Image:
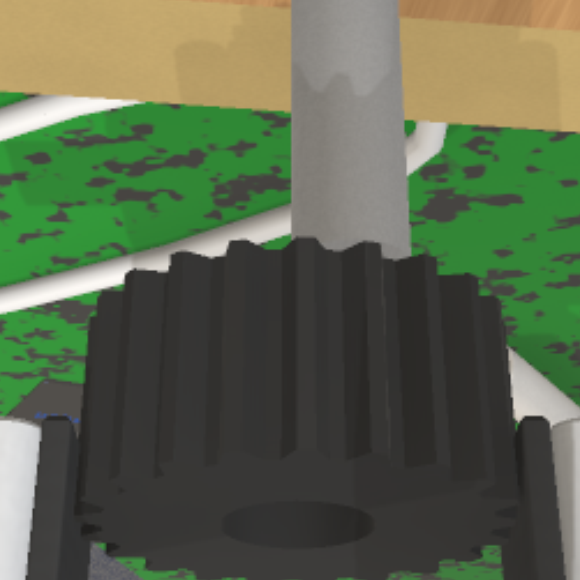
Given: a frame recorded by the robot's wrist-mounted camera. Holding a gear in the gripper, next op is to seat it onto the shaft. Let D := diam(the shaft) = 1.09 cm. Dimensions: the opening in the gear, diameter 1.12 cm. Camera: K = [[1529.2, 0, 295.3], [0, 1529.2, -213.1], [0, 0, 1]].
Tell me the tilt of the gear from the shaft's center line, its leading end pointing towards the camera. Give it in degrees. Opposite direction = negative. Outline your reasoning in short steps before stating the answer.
If it were straight, the gear would be seen about 69° from end-on
It's seen about 68° from end-on
Its tail end leans 69 - 68 = 1° towards the camera, so its leading end points away from the camera
Final answer: -1
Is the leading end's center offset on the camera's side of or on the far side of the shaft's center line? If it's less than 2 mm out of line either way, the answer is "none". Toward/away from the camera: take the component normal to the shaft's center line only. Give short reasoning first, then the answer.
Leading end at (297, 328), shaft at (351, 264)
Gap along the axis ≈ 11.8 mm
Pushed straight on, it lands at (297, 186)
Its miss has a component of 78.1 px towards the camera
Scale that way ≈ 4.9 px/mm
Offset = 78.1 / 4.9 = 15.9 mm
Final answer: camera's side
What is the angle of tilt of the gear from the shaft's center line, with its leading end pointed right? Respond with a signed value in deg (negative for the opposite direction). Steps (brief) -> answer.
Leading end at (297, 328)
10 mm back along its center line: (297, 463)
If it were straight, that would be at (297, 464)
The difference has a component of 0.3 px right
At about 13.69 px/mm, that's 0.3 / 13.69 = 0.0 mm
Its tail end leans asin(0.0 / 10) = 0° that way
Final answer: 0
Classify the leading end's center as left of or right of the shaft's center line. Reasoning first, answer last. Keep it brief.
Leading end at (297, 328), shaft at (351, 264)
Gap along the axis ≈ 11.8 mm
Pushed straight on, it lands at (297, 186)
Its miss has a component of 52.8 px left
Scale that way ≈ 11.6 px/mm
Offset = 52.8 / 11.6 = 4.6 mm
Final answer: left
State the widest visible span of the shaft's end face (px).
120 px
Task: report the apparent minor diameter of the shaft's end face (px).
48 px
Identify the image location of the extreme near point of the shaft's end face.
(351, 239)
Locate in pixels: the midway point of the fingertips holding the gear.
(295, 451)
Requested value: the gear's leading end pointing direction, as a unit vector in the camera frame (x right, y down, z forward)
[0.00, -0.75, 0.66]
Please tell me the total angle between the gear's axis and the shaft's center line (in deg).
2 degrees
